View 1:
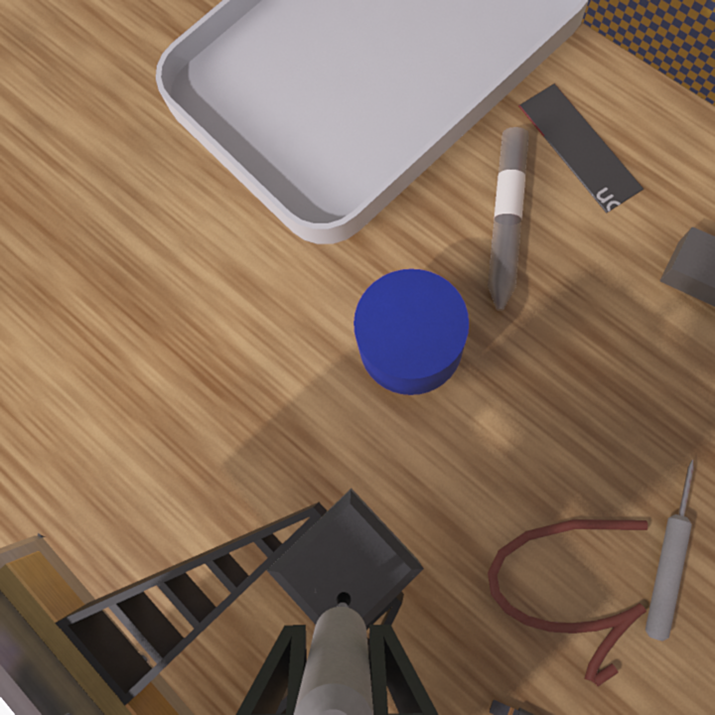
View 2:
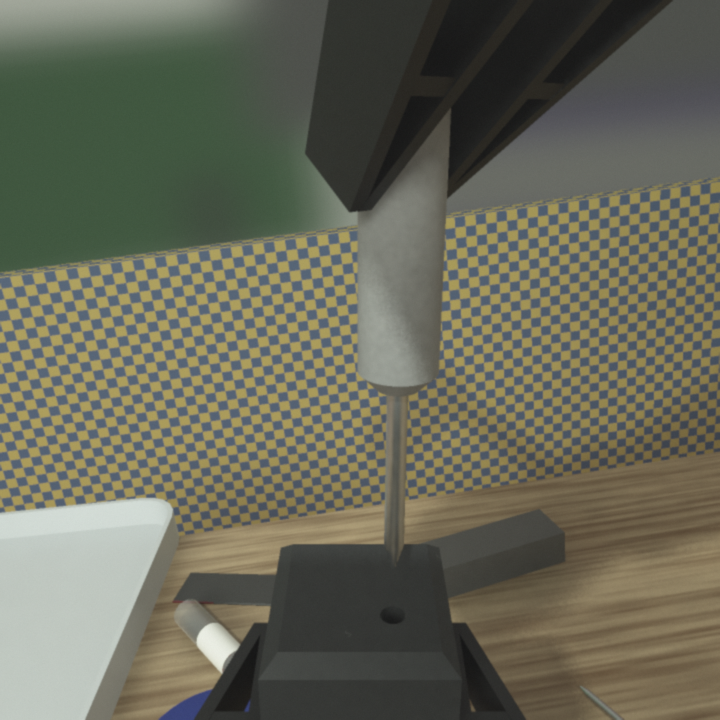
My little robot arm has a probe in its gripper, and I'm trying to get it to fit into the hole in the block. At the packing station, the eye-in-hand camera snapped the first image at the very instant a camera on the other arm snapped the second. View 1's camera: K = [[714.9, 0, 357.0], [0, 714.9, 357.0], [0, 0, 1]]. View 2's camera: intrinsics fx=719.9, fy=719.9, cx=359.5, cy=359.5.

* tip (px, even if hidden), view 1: (342, 605)
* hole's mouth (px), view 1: (343, 599)
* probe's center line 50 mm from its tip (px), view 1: (337, 673)
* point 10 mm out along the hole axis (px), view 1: (342, 608)
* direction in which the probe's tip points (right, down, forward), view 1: [-0.01, 0.16, 0.99]
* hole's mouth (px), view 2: (392, 615)
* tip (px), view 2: (393, 568)
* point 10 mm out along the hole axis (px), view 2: (394, 547)
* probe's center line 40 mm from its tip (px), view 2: (401, 239)
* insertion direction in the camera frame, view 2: [0.00, 0.93, 0.36]
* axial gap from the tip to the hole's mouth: 7 mm
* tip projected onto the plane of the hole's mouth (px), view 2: (392, 615)
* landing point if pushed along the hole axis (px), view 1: (343, 599)
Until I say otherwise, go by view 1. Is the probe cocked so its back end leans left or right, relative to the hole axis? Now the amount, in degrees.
0°
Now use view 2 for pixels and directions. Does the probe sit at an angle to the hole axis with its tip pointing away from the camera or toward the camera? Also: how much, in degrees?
0°
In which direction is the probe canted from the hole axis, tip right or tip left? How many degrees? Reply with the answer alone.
0°
